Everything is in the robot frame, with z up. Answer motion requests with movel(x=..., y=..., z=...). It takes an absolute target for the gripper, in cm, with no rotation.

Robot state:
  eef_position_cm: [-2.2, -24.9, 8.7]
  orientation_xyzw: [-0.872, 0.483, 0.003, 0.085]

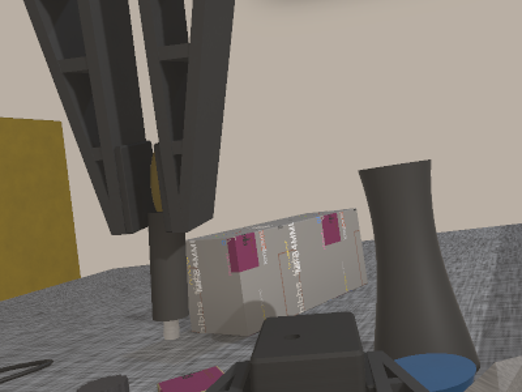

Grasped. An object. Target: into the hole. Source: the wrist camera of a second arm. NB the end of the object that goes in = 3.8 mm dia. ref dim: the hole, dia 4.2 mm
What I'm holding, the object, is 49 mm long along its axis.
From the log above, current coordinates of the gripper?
[-2.2, -24.9, 8.7]

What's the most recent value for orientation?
[-0.872, 0.483, 0.003, 0.085]

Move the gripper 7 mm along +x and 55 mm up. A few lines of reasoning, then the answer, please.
Now at [-2.2, -24.9, 8.7]
Move by [0.7, 0.0, 5.5]
x: -2.2 + 0.7 = -1.5
y: -24.9 + 0.0 = -24.9
z: 8.7 + 5.5 = 14.2
Answer: movel(x=-1.5, y=-24.9, z=14.2)
